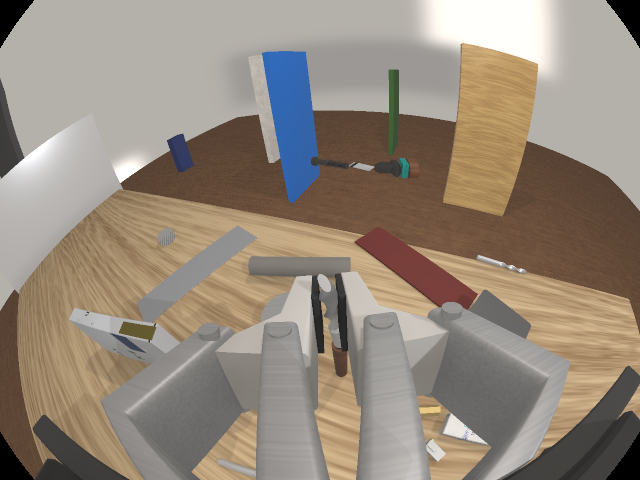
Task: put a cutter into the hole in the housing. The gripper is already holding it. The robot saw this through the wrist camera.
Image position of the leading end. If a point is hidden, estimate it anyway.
x=339, y=342
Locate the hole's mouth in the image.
x=339, y=344
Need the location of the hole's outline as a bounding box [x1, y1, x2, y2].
[334, 339, 345, 349]
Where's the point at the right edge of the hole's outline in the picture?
x=345, y=343
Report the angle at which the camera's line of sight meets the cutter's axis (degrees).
13
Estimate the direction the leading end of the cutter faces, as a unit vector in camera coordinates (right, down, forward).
[0.13, 0.61, 0.78]
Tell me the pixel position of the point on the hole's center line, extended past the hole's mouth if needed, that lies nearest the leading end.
x=339, y=337
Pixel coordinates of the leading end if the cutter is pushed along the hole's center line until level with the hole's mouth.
x=340, y=349
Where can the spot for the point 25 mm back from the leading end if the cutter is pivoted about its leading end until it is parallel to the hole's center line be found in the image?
x=337, y=320
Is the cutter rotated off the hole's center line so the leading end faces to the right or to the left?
right
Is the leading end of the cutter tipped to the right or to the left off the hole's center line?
right
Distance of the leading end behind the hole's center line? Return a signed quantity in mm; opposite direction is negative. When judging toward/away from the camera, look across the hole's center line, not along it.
-3
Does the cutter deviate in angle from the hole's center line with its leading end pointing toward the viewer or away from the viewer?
away
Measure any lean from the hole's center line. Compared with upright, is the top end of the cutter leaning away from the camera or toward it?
toward
